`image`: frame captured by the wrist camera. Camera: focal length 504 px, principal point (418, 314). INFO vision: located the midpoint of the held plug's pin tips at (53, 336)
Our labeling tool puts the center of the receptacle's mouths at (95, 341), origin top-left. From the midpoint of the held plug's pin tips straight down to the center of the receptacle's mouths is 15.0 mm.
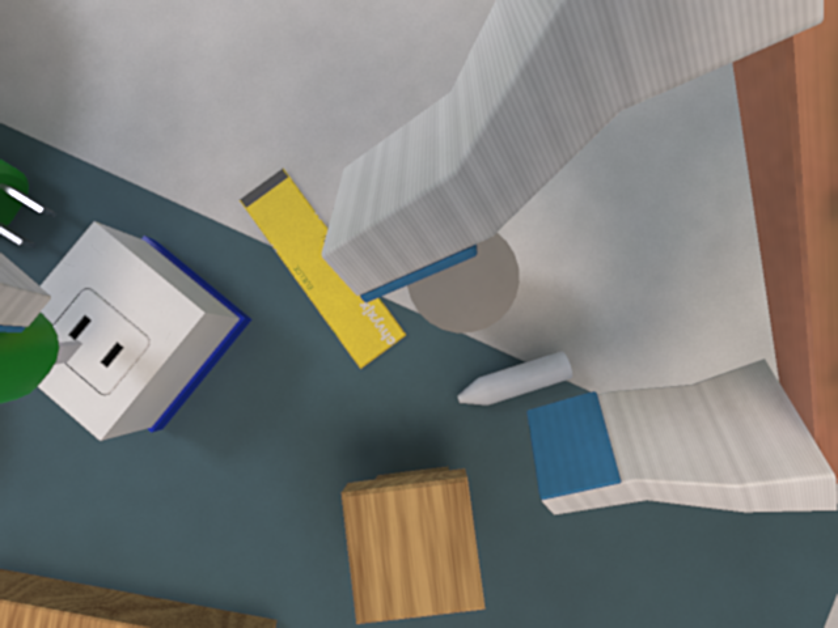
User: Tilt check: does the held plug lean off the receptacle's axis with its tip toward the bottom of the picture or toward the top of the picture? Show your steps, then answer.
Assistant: Tip at (53, 336)
10 mm back along its center line: (26, 338)
If it were straight, that would be at (21, 334)
The difference has a component of 3.7 px toward the bottom of the picture
At about 4.16 px/mm, that's 3.7 / 4.16 = 0.9 mm
Its rear end leans asin(0.9 / 10) = 5° that way, so its tip points toward the top of the picture
Answer: up

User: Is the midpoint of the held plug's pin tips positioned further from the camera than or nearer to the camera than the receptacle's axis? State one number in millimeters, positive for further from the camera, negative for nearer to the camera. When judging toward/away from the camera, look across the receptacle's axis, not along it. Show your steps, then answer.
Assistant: Tip at (53, 336), receptacle at (95, 341)
Gap along the axis ≈ 15.0 mm
Pushed straight in, it lands at (92, 337)
Its miss has a component of 3.8 px further from the camera
Scale that way ≈ 3.36 px/mm
Offset = 3.8 / 3.36 = 1.1 mm
Answer: +1.1

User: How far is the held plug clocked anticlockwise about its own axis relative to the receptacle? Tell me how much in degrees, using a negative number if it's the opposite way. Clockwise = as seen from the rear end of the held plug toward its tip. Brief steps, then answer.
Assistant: Across its tip, its midline runs from (45, 345) to (61, 326)
Matched to the receptacle, that would run from (45, 345) to (61, 326)
So it's rolled about 0°
Answer: 0

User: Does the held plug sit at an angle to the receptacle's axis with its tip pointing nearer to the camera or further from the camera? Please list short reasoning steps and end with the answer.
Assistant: Tip at (53, 336)
10 mm back along its center line: (26, 338)
If it were straight, that would be at (21, 334)
The difference has a component of 4.9 px nearer to the camera
At about 4.02 px/mm, that's 4.9 / 4.02 = 1.2 mm
Its rear end leans asin(1.2 / 10) = 7° that way, so its tip points further from the camera
Answer: further

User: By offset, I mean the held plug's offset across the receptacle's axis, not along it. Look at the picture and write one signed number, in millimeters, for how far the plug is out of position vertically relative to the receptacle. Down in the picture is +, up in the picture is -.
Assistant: -1.0 mm

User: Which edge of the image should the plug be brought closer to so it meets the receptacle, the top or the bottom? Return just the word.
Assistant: bottom

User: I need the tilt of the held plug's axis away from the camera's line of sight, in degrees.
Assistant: 31

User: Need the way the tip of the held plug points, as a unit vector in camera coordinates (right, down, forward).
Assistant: [-0.08, -0.02, 1.00]

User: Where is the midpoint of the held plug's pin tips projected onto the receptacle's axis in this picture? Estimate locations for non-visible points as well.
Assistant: (57, 340)
